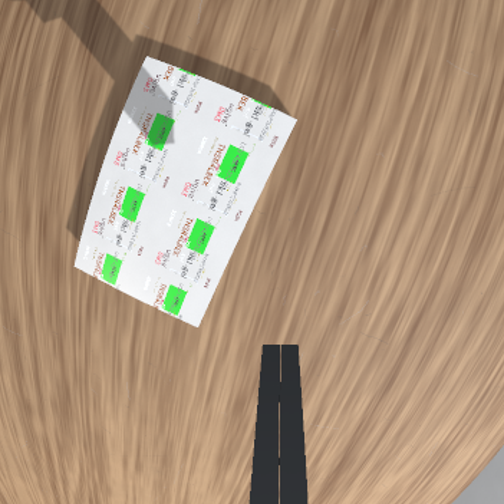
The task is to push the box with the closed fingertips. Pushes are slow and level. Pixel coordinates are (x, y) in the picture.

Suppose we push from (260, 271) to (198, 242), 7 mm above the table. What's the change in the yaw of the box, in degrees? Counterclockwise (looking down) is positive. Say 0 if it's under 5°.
-12
